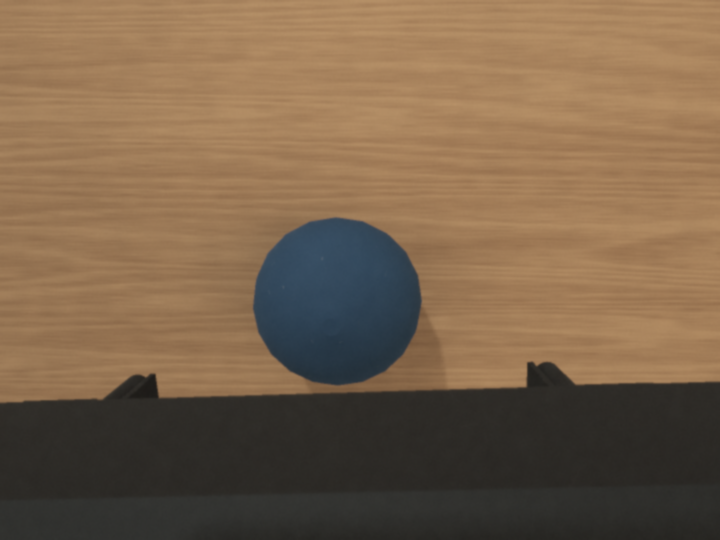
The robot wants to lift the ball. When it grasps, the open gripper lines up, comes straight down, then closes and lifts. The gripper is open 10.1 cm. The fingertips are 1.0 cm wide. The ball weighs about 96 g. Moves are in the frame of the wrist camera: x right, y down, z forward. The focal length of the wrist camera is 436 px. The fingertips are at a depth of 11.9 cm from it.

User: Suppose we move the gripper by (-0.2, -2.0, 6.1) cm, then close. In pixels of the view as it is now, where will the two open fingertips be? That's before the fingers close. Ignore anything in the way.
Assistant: (220, 301) and (464, 293)

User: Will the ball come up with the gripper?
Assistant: Yes.

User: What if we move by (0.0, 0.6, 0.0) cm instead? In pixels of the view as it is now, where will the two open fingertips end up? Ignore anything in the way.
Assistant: (158, 410) and (526, 400)

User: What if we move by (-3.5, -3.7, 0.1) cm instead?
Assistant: (34, 256) and (397, 242)

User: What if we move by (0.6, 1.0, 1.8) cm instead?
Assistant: (204, 405) and (524, 396)

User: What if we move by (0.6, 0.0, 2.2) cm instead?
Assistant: (207, 370) and (517, 360)
